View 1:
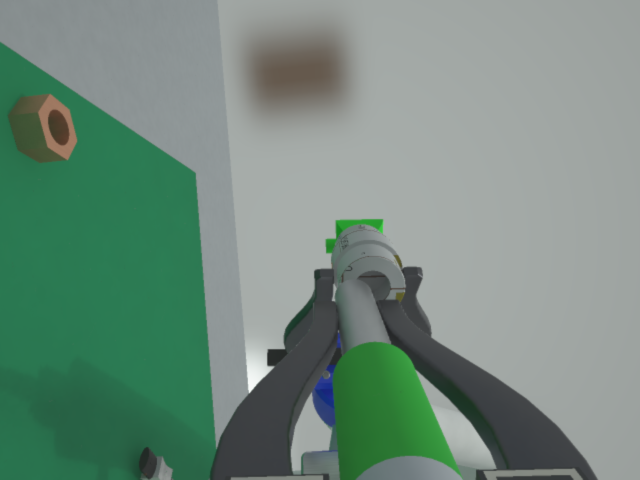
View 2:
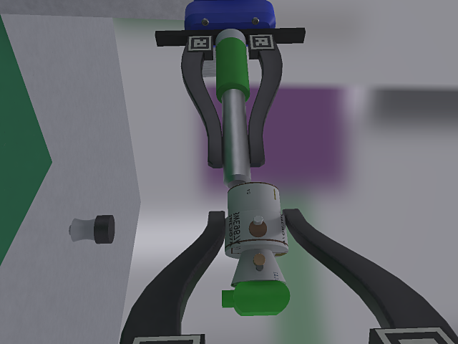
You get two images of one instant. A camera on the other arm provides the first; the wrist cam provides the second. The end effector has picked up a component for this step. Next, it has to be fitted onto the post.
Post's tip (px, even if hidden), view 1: (353, 295)
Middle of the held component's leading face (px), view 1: (372, 287)
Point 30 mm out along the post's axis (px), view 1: (347, 273)
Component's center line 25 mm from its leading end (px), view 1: (364, 264)
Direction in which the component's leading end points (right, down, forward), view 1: [0.02, 0.32, -0.95]
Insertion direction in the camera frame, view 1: [0.01, 0.21, -0.98]
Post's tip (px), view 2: (237, 185)
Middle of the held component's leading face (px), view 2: (252, 192)
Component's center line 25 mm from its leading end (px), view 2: (255, 241)
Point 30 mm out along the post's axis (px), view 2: (240, 242)
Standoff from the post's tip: 3.5 mm
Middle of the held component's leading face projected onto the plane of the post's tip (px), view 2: (252, 186)
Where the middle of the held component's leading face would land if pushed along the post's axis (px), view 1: (373, 290)
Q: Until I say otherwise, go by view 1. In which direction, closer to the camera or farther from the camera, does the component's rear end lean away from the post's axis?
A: Closer
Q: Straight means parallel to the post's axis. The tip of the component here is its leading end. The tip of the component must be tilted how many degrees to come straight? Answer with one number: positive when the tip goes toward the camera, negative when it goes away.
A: +6°
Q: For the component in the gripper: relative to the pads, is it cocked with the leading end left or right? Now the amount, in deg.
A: 0°
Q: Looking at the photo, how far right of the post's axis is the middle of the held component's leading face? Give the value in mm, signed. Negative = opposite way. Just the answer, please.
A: 7.8
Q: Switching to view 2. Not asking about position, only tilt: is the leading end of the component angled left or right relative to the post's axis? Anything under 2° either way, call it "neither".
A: neither
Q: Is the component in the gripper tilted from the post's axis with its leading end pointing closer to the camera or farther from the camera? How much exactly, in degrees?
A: 6° closer
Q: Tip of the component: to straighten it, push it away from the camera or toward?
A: Away
